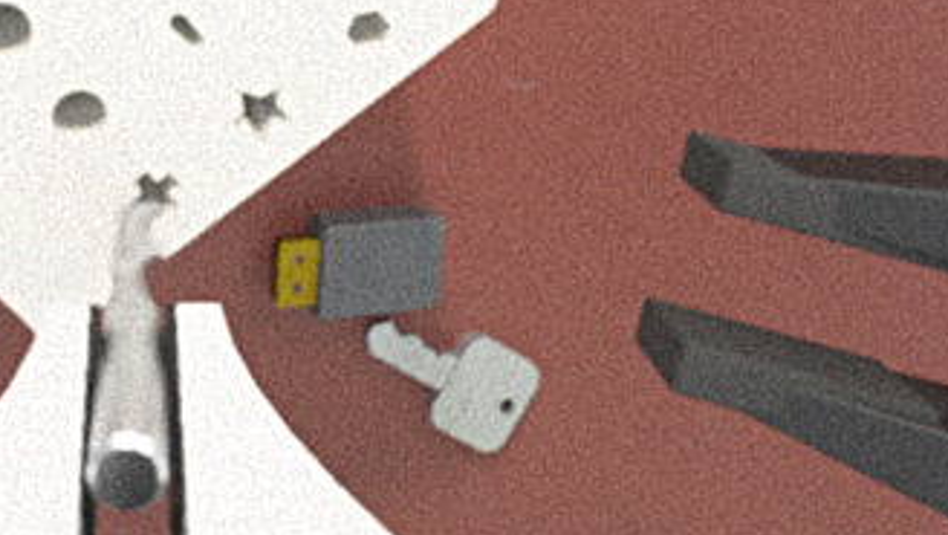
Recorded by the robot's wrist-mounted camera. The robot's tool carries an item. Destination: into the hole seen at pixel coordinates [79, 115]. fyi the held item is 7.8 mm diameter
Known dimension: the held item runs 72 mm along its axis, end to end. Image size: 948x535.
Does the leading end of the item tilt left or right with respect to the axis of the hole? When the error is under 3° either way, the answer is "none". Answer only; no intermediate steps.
Right
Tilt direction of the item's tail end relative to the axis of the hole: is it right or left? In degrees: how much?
Left, 5°
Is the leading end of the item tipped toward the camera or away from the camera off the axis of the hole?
Away
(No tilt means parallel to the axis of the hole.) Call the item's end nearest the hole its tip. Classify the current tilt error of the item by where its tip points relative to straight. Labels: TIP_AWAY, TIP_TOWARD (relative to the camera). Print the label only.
TIP_AWAY
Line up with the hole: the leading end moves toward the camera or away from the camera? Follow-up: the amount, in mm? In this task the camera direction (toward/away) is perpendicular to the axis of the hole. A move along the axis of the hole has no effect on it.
Toward, 16.3 mm
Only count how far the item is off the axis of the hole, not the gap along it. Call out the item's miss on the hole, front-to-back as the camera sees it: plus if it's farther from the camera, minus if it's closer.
+16.3 mm
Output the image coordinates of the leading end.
[140, 212]
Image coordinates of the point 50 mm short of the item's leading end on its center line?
[132, 368]
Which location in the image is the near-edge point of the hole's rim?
[75, 90]
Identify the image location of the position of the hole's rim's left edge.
[51, 120]
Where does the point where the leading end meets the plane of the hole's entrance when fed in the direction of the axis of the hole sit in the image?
[138, 200]
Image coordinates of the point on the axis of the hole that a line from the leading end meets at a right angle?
[80, 126]
